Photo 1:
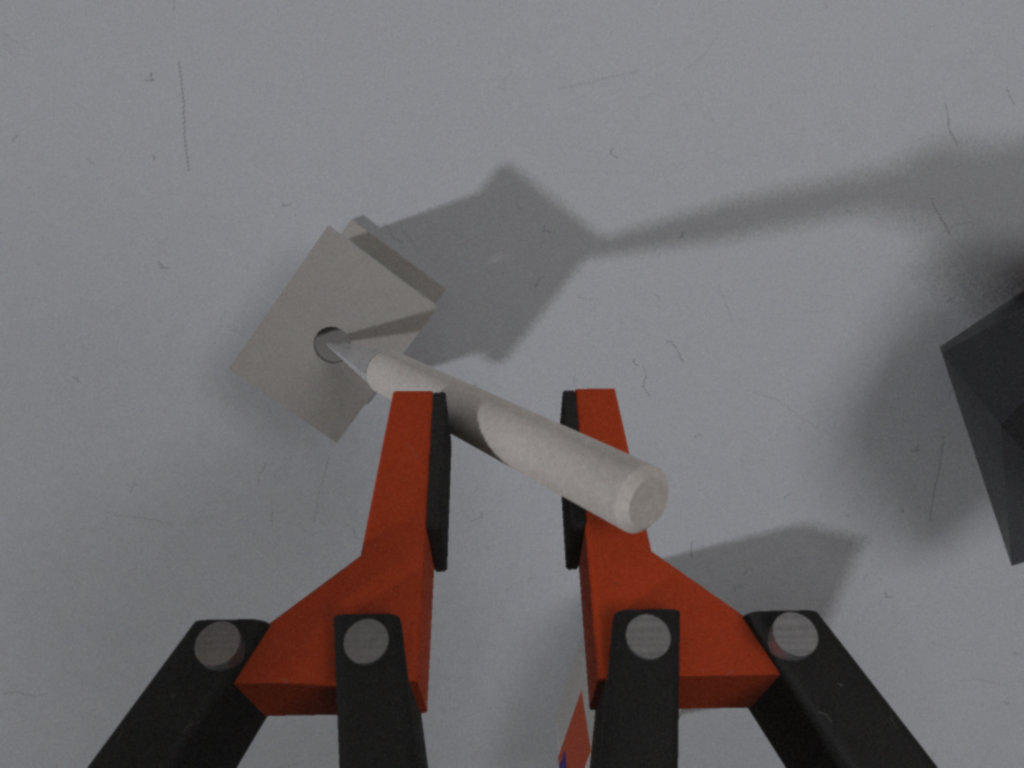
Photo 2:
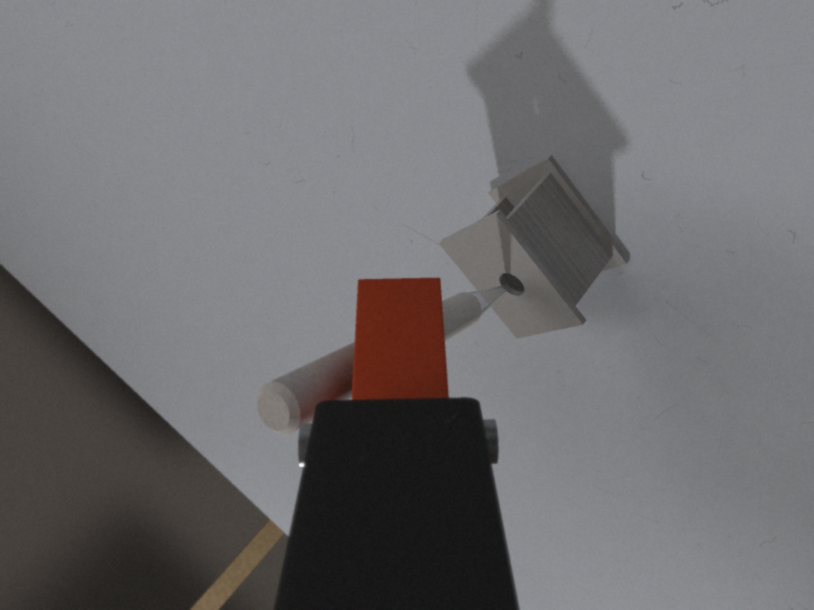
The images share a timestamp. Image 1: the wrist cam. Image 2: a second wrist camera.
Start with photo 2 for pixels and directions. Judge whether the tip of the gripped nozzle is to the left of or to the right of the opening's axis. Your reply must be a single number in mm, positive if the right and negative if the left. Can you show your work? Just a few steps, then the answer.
Tip at [506, 287], opening at [511, 284]
Gap along the axis ≈ 1.6 mm
Pushed straight in, it lands at [509, 283]
Its miss has a component of 2.4 px to the left
Scale that way ≈ 4.0 px/mm
Offset = 2.4 / 4.0 = 0.6 mm
Answer: -0.6
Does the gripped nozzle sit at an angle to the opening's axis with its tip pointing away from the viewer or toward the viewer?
away
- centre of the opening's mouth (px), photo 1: [332, 345]
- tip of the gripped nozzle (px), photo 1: [330, 343]
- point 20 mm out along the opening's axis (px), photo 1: [307, 370]
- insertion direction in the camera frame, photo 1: [-0.01, -0.26, 0.97]
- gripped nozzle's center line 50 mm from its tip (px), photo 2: [408, 339]
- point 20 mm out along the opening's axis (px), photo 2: [467, 337]
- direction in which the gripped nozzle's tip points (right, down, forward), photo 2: [0.49, -0.21, 0.84]
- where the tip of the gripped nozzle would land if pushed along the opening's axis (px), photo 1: [332, 342]
